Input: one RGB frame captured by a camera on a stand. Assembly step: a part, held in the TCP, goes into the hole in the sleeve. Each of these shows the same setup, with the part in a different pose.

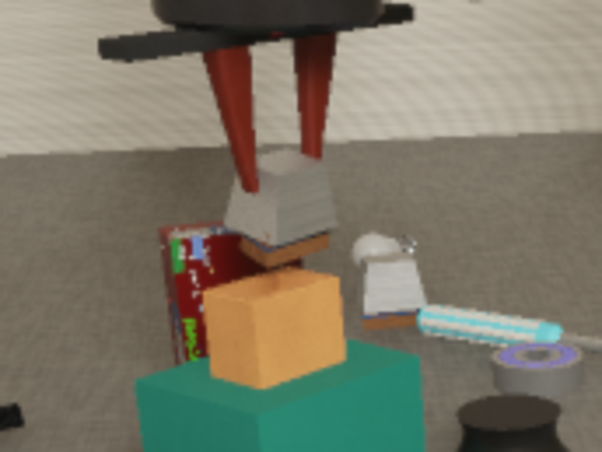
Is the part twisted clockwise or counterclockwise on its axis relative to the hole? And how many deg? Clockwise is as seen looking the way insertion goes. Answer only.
3.6 degrees counterclockwise
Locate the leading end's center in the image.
[280, 251]
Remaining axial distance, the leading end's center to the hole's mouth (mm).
10.2 mm

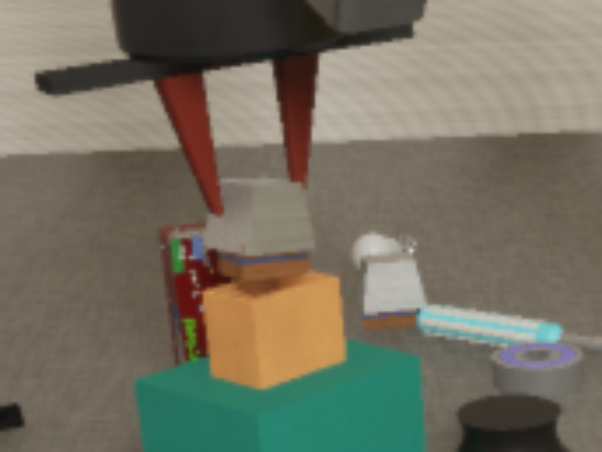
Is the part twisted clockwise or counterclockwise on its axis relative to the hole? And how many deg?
1.4 degrees counterclockwise
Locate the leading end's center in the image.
[259, 275]
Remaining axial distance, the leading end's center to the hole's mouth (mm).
2.2 mm

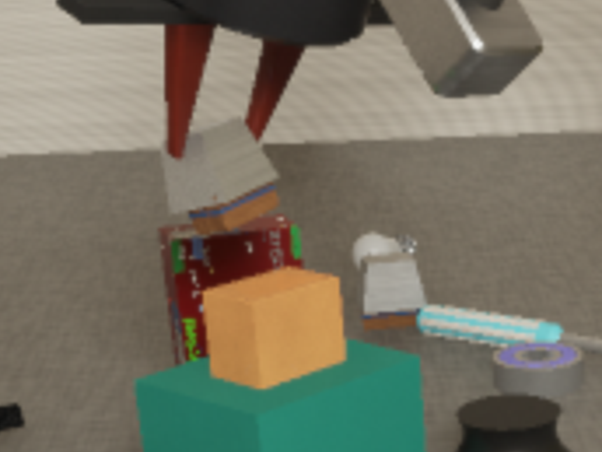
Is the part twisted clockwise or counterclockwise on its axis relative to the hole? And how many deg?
13.2 degrees counterclockwise
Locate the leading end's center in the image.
[235, 222]
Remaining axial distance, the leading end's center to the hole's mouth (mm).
23.2 mm

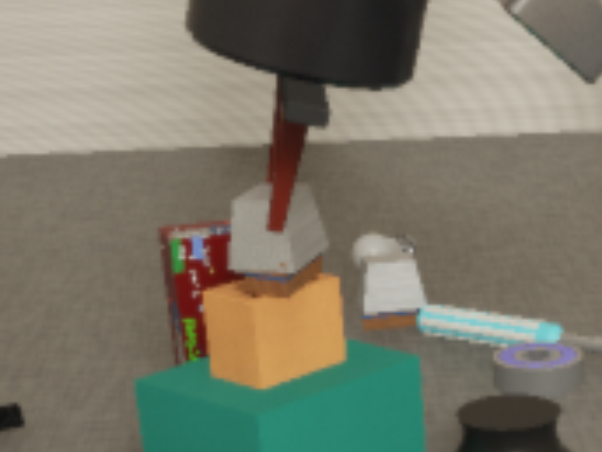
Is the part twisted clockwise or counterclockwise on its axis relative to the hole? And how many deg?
23.8 degrees counterclockwise
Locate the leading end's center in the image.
[283, 284]
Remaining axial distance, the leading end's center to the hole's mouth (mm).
0.8 mm

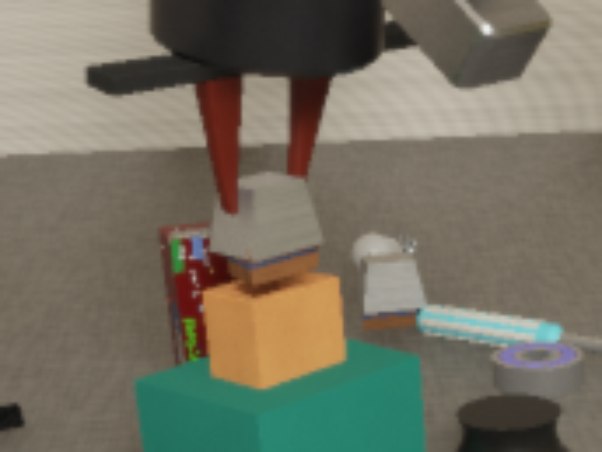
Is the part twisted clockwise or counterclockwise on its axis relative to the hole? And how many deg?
0.0 degrees
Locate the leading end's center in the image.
[270, 273]
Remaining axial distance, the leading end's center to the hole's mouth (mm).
3.7 mm

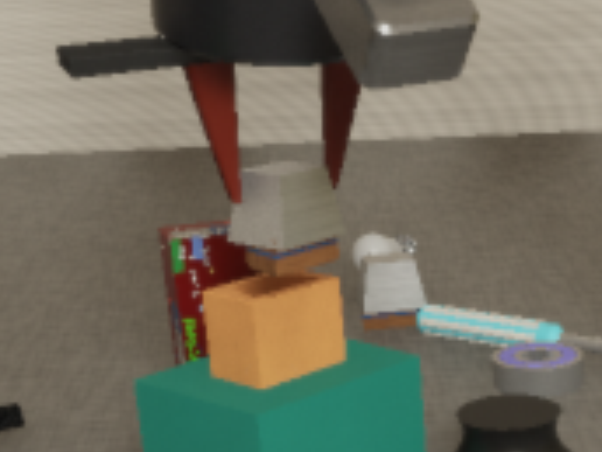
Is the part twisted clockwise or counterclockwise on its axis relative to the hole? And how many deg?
5.7 degrees counterclockwise
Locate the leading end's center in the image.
[289, 265]
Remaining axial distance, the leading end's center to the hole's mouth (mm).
11.8 mm

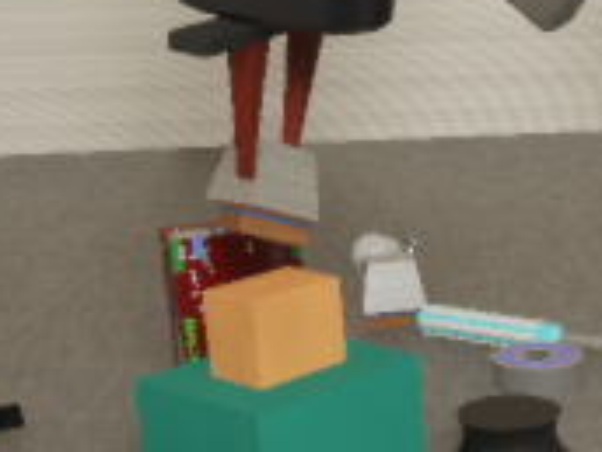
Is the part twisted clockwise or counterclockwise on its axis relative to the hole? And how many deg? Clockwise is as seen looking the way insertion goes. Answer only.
2.3 degrees clockwise
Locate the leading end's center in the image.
[257, 237]
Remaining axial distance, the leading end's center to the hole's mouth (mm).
15.3 mm

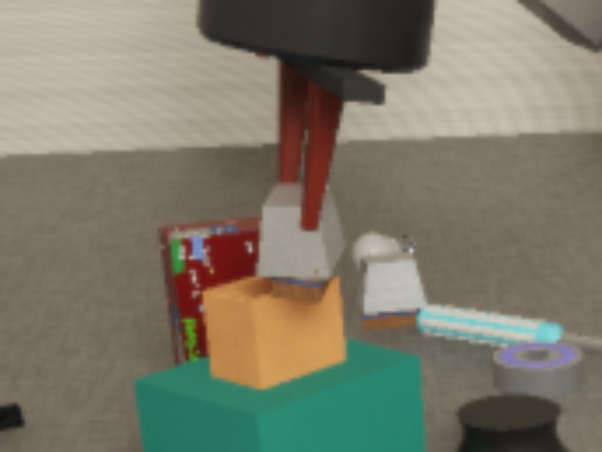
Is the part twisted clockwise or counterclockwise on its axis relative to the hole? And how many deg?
35.2 degrees counterclockwise
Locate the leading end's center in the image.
[304, 286]
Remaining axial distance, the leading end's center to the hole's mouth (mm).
2.2 mm
